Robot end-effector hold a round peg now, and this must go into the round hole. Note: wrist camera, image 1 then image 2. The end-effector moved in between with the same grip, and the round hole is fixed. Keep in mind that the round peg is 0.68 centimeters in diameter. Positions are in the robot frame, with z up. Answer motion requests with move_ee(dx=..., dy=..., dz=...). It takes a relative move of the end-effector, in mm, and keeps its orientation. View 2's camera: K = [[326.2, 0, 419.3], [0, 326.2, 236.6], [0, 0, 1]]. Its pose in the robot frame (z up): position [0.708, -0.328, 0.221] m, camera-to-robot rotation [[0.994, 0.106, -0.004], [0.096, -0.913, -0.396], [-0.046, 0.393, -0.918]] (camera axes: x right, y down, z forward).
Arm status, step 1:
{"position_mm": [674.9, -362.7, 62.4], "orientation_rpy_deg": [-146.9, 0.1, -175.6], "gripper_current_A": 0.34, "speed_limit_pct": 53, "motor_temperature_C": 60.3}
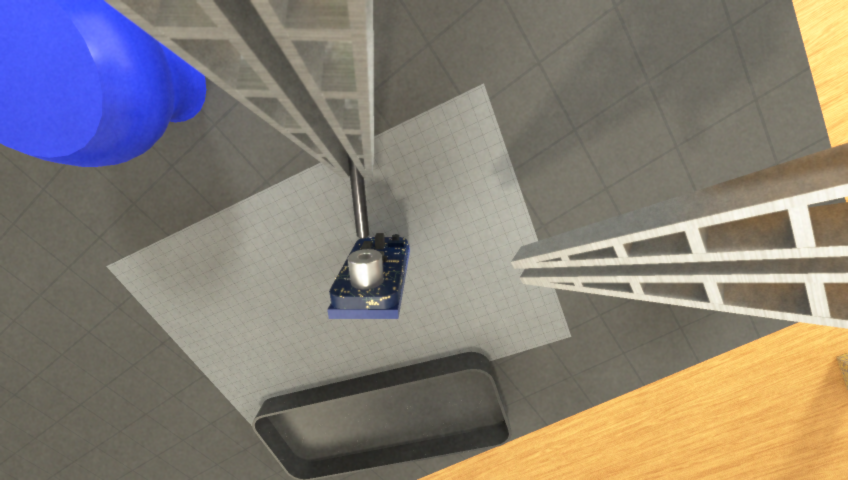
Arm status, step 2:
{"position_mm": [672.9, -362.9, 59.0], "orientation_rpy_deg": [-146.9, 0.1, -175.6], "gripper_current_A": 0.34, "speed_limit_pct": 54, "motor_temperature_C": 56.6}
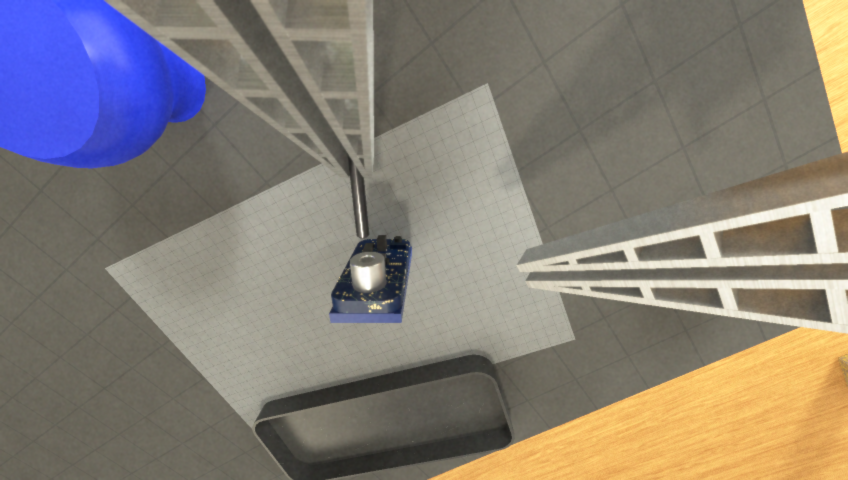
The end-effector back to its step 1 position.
move_ee(dx=2.0, dy=0.2, dz=3.4)
